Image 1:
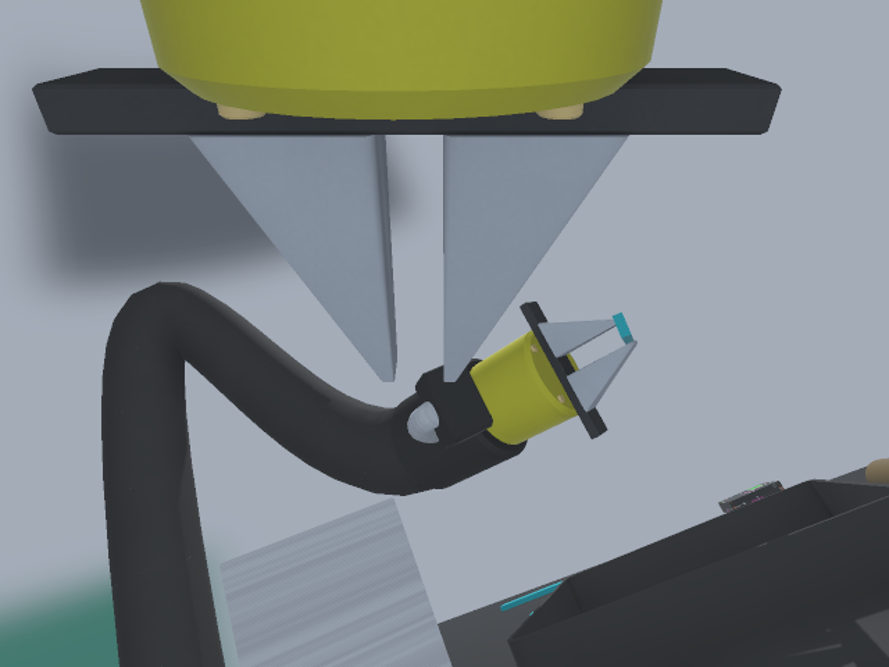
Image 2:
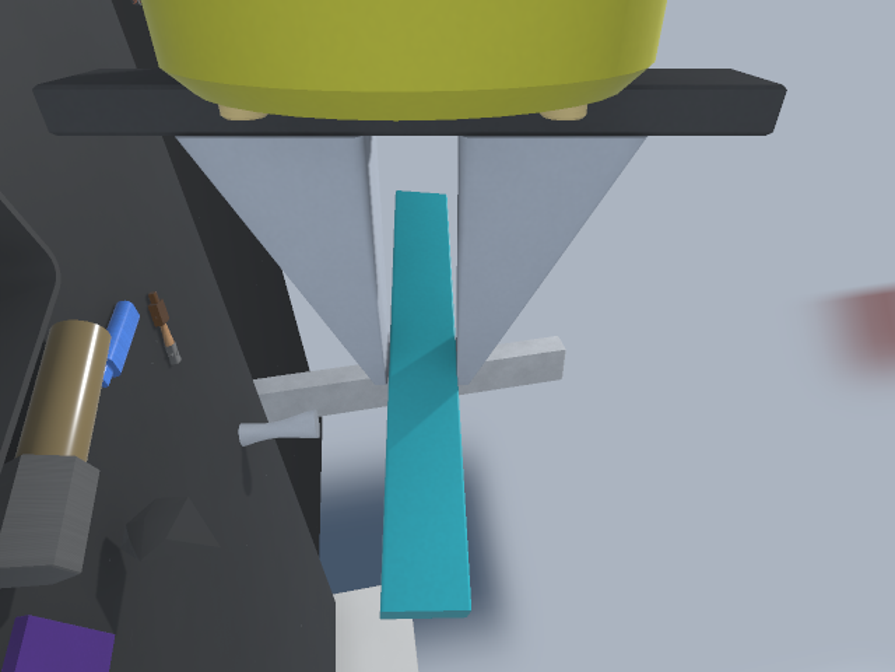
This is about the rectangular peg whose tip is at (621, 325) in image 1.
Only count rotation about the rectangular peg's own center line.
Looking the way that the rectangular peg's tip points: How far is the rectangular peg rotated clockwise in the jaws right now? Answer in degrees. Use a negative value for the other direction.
-7
